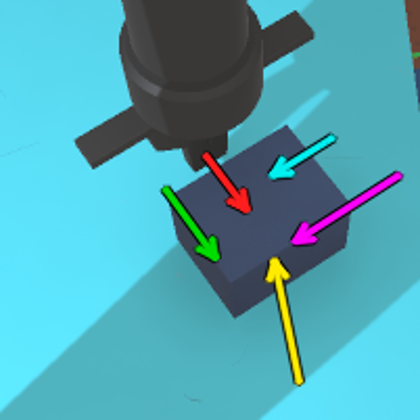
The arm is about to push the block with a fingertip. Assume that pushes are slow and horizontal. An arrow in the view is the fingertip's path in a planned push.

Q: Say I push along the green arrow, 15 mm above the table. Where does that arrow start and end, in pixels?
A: From (165, 189) to (215, 257)

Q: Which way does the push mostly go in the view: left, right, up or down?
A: down

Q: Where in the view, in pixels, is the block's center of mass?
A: (260, 223)

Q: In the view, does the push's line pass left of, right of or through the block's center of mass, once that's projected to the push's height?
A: Left of it

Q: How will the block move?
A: It slides, and turns counterclockwise by about 25° (seen from above).
